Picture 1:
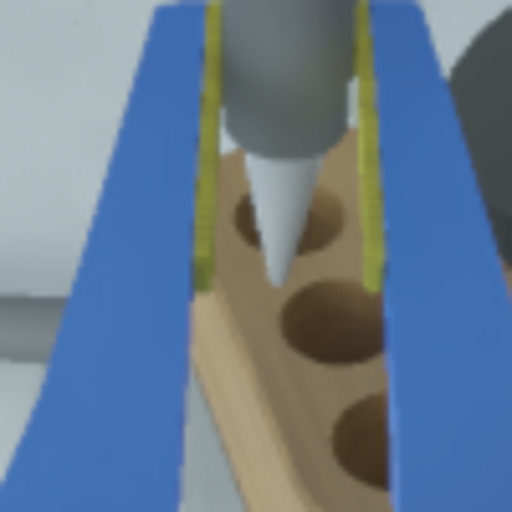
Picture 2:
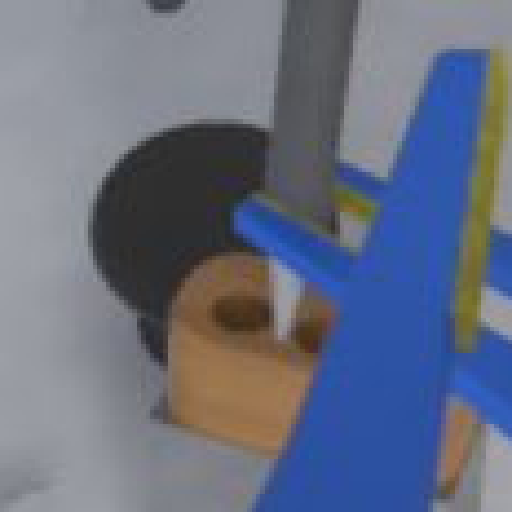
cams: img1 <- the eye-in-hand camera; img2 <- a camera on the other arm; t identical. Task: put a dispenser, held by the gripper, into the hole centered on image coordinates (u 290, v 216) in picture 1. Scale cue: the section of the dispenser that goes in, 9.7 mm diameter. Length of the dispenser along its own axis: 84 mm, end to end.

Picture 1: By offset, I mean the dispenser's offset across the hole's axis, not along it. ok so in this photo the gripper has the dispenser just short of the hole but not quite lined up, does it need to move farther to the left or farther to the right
farther to the right

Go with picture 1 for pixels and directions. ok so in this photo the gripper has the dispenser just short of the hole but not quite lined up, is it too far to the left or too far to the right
too far to the left

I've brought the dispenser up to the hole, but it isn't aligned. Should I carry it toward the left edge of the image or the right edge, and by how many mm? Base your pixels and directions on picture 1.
The right edge, 1 mm

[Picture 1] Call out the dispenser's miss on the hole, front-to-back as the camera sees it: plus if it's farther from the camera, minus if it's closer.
-11 mm

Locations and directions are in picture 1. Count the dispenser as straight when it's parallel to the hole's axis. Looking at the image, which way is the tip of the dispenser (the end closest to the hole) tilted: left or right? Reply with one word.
left

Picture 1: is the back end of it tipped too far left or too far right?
right
